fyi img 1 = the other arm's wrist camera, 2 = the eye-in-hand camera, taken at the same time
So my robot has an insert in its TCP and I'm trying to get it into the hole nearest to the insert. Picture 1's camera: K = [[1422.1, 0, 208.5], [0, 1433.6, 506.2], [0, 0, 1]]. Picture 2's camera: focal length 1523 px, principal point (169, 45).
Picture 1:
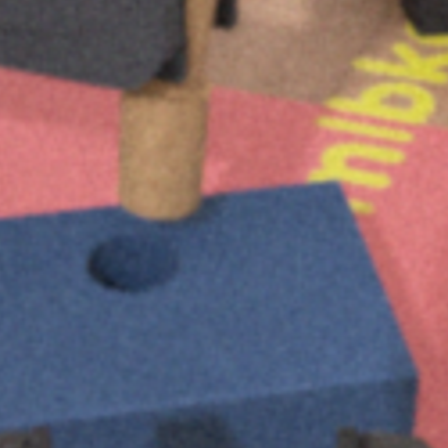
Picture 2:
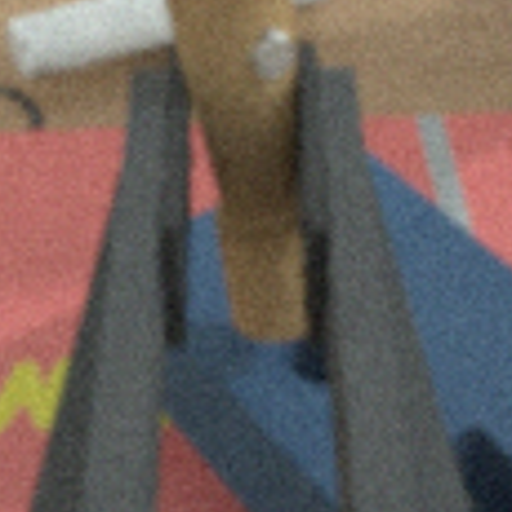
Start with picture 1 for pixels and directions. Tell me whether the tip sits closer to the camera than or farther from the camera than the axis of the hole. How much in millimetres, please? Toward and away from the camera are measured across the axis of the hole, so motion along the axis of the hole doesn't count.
farther, 4.2 mm
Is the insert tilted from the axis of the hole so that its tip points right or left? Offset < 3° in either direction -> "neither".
left
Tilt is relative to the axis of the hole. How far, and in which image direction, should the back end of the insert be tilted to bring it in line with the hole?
6° to the left
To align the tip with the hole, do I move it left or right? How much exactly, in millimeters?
left, 2.9 mm
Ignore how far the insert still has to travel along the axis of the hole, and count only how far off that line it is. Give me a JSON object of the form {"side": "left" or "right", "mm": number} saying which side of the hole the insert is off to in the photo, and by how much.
{"side": "right", "mm": 2.9}
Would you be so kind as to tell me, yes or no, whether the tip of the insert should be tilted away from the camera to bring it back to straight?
Yes
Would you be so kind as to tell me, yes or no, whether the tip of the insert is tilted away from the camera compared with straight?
No
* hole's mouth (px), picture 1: (134, 262)
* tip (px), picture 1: (159, 198)
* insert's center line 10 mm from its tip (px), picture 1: (165, 102)
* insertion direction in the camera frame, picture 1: [0.03, 0.70, 0.71]
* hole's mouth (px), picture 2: (332, 348)
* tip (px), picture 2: (277, 312)
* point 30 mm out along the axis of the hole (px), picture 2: (342, 90)
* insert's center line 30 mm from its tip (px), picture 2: (234, 35)
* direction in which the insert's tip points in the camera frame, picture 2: [0.15, 0.84, 0.51]
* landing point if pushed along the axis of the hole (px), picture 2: (277, 345)
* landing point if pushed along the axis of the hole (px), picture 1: (161, 235)
